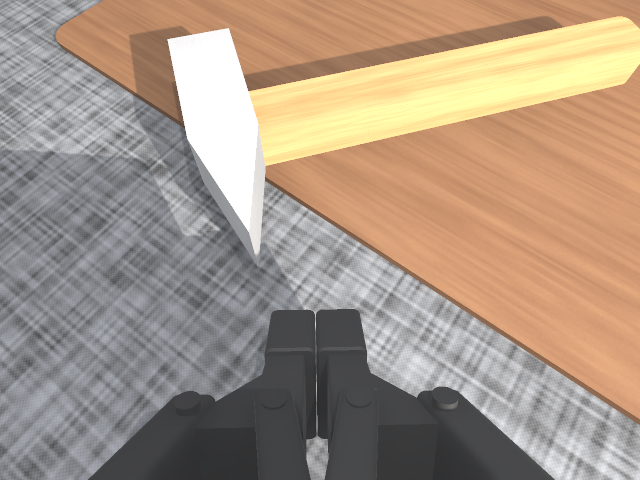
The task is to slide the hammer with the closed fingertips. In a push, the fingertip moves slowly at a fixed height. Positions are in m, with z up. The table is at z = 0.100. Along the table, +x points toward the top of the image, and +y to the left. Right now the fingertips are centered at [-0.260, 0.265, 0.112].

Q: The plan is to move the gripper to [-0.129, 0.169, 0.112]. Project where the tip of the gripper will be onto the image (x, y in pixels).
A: [556, 27]

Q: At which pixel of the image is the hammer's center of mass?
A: [247, 120]

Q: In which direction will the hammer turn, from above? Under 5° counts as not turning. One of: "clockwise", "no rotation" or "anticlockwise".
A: anticlockwise
